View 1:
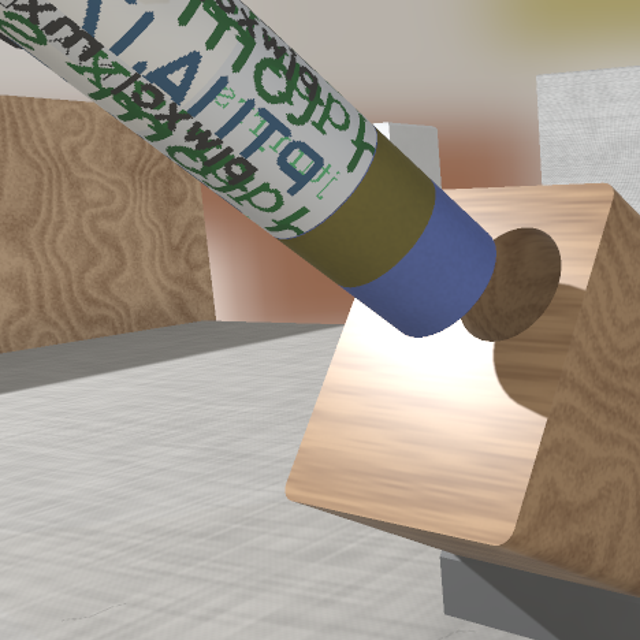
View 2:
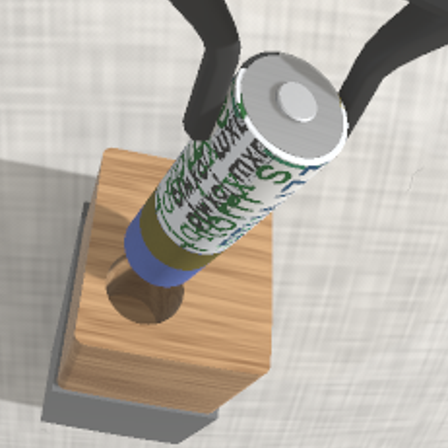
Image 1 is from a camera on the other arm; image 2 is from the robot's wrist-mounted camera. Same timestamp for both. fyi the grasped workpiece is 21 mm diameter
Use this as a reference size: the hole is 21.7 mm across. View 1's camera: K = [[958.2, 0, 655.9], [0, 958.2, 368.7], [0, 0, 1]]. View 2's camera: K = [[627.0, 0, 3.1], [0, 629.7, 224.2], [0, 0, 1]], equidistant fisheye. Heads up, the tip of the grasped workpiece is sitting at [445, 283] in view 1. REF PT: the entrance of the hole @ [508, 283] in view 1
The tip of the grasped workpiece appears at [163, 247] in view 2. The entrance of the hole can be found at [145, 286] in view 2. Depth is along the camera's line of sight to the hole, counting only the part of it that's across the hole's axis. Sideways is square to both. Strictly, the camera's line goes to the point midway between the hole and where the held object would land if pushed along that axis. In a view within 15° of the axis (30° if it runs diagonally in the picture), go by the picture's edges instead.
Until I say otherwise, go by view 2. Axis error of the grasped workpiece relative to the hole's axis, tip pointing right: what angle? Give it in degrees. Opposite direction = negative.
-7
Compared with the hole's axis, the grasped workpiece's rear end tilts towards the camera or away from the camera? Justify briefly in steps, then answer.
If it were straight, the grasped workpiece would be seen about 31° from end-on
It's seen about 26° from end-on
Its rear end leans 31 - 26 = 5° towards the camera, so its tip points away from the camera
So: towards
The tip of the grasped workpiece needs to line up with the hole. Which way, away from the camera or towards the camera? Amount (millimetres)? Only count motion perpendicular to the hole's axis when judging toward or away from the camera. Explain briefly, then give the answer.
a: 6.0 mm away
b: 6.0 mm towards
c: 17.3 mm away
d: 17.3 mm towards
View 2: tip at [163, 247], hole at [145, 286]
View 1: tip at [445, 283], hole at [508, 283]
Let g be the gap along the axis, d the offset away from view 2's camera, and s the offset to the right in view 2
s ≈ -0.6 mm
In view 2 it looks 10.9 mm out along the axis: 0.46 g + 0.89 d = 10.9
In view 1 it looks 8.0 mm out along the axis: 0.73 g - 0.07 d + 0.68 s = 8.0
Solving: g = 12.1 mm, d = 6.0 mm
So: b
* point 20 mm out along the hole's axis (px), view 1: [431, 226]
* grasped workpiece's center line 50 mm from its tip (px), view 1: [176, 57]
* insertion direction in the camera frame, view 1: [0.47, 0.37, 0.80]
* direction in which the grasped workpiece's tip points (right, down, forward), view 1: [0.51, 0.49, 0.71]
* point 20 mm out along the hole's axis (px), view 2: [163, 252]
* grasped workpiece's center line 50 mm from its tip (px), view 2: [244, 159]
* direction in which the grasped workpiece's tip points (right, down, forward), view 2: [-0.08, 0.35, 0.93]
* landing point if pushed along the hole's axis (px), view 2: [152, 268]
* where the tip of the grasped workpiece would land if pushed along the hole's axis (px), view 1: [492, 314]
